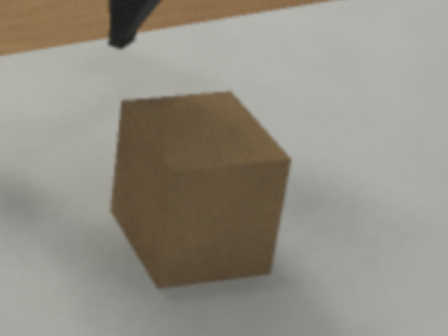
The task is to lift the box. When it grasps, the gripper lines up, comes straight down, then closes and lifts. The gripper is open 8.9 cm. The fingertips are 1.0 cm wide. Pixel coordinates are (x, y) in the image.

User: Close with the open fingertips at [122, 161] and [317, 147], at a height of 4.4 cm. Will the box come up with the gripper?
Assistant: Yes
